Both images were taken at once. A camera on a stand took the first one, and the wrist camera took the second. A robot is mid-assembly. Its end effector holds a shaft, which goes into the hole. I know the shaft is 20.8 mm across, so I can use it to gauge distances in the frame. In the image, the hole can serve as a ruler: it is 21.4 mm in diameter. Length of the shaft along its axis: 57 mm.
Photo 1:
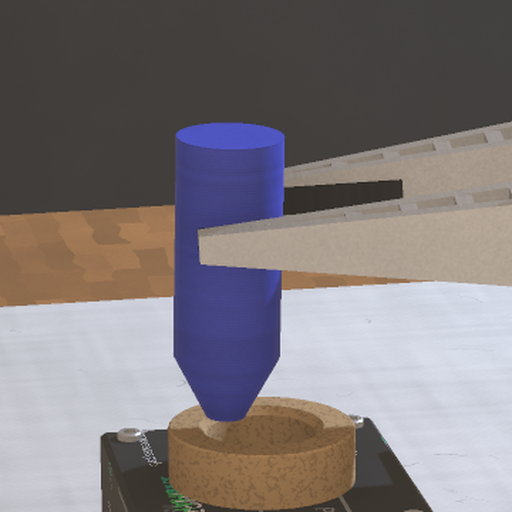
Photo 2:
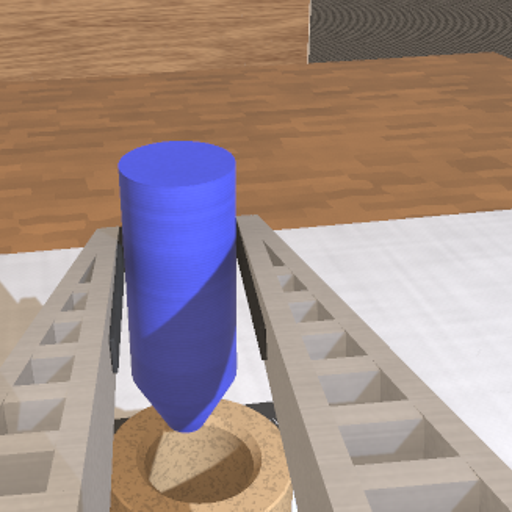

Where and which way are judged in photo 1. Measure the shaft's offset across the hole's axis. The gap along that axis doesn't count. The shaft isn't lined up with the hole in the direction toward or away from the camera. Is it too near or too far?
Too near

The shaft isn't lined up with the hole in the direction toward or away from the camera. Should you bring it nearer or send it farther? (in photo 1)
Farther

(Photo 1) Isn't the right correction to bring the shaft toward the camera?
No

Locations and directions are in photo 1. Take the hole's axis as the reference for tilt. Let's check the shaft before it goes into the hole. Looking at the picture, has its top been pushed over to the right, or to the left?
Right

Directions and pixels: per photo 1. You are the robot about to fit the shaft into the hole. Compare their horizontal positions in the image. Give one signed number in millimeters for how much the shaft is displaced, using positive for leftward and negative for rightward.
+7 mm

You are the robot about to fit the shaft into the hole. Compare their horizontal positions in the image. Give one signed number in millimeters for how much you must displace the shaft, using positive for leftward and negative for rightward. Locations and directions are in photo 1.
-7 mm

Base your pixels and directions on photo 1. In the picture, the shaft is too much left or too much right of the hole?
Too much left
